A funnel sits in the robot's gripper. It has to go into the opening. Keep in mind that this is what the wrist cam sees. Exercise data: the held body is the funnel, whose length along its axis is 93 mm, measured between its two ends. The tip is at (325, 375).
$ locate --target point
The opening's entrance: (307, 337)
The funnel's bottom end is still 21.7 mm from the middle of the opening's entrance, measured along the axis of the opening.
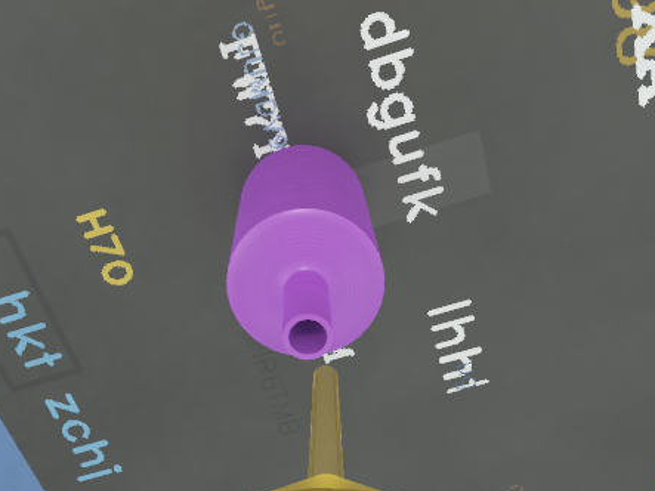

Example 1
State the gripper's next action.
Swing the funnel's tail end 2 deg right and 2 deg to the near side, pivoting on its tip. Shift the funnel 4.1 mm left. Then guide it straight in.
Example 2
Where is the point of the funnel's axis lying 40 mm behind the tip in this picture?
(325, 473)
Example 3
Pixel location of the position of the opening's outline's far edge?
(308, 354)
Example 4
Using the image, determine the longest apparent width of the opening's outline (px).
39 px
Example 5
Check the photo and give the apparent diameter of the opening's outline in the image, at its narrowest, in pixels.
35 px
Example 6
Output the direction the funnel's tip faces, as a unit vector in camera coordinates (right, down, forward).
[0.01, -0.56, 0.83]
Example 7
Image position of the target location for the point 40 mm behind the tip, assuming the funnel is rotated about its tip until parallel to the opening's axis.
(332, 467)
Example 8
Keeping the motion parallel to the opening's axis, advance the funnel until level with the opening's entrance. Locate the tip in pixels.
(322, 337)
